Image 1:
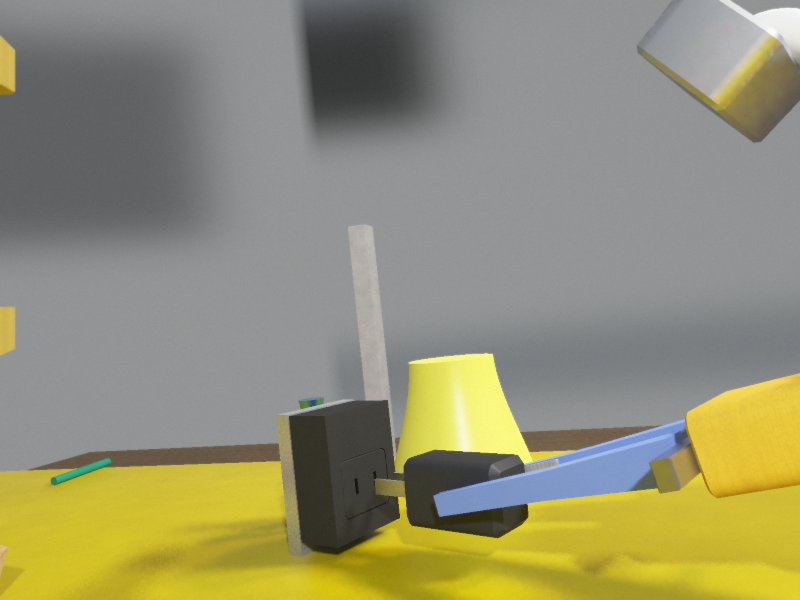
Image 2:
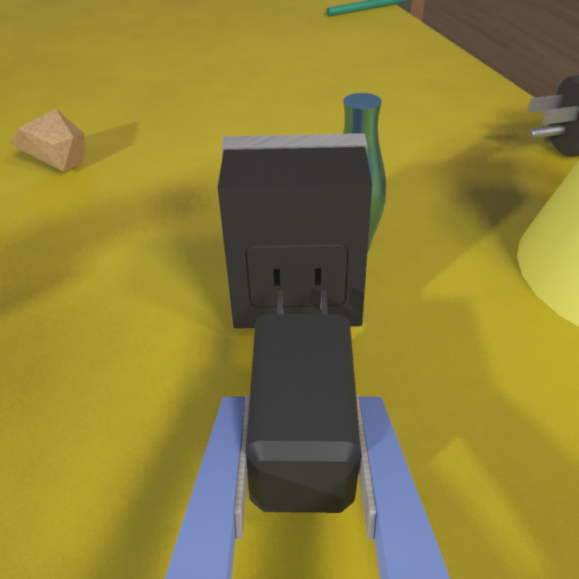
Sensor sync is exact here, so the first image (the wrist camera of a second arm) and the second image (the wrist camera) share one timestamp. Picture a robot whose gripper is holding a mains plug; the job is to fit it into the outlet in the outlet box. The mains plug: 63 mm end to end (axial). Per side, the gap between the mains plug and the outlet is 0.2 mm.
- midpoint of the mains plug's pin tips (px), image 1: [385, 482]
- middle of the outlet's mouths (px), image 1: [366, 482]
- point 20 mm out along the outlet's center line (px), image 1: [402, 485]
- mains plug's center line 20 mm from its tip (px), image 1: [422, 486]
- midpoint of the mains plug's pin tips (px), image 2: [301, 297]
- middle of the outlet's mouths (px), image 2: [297, 277]
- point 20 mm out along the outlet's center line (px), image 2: [298, 322]
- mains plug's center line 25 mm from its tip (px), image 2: [302, 360]
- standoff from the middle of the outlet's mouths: 10 mm
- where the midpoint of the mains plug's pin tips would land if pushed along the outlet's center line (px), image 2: [301, 276]
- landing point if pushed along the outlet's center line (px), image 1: [367, 481]
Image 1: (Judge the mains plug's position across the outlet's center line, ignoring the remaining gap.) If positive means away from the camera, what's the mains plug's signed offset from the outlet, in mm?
+1 mm
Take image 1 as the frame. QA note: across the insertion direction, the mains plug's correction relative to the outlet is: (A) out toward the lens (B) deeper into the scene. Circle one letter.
A
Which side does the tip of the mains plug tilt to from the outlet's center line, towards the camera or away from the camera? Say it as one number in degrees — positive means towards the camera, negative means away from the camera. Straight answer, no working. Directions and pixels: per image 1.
0
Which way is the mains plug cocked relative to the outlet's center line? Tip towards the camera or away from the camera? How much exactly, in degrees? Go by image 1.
0°
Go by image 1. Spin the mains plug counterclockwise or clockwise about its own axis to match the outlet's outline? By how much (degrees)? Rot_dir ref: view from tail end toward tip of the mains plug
1° counterclockwise
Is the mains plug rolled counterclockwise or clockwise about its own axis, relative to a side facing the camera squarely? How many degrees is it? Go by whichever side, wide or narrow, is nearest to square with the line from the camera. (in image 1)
16° counterclockwise
